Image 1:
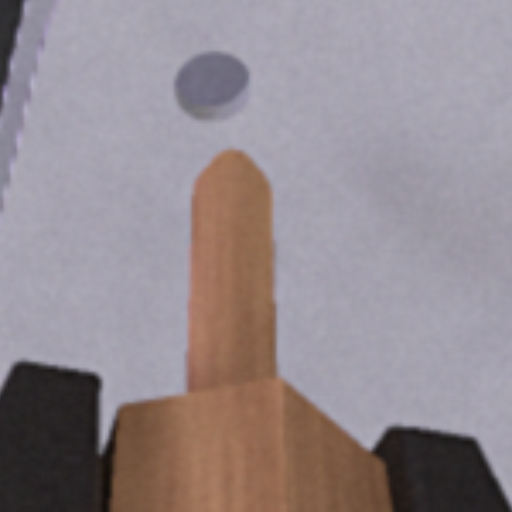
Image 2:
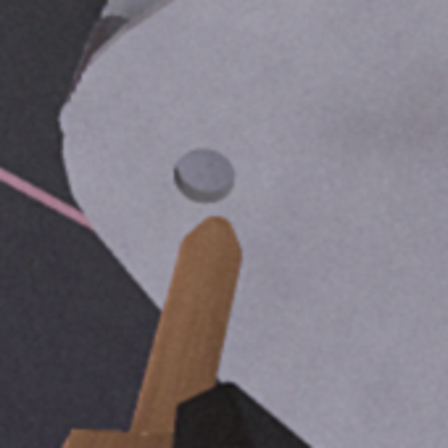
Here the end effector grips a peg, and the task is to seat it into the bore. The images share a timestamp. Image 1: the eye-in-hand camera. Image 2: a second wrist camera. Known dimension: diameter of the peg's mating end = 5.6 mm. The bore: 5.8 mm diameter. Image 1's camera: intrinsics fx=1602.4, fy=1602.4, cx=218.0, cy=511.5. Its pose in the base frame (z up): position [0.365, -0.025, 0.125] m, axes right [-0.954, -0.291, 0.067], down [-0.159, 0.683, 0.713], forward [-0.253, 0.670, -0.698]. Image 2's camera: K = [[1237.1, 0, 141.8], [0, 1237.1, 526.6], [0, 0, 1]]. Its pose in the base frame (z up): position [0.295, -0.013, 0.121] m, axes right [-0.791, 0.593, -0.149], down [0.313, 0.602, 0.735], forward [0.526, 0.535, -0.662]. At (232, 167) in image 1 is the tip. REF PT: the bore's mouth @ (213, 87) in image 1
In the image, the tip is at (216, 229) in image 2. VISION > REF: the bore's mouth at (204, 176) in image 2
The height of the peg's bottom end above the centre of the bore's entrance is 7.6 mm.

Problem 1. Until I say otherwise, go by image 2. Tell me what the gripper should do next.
Tilt the peg's back end 4 deg toward the camera, pivoting on its tip. Move the peg 2.0 mm left. Then slide it straight in.
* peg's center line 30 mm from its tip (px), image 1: (231, 462)
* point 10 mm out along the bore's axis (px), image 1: (222, 164)
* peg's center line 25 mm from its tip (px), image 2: (167, 433)
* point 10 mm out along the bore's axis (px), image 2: (191, 239)
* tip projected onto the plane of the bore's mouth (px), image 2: (225, 182)
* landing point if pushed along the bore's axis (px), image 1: (224, 109)
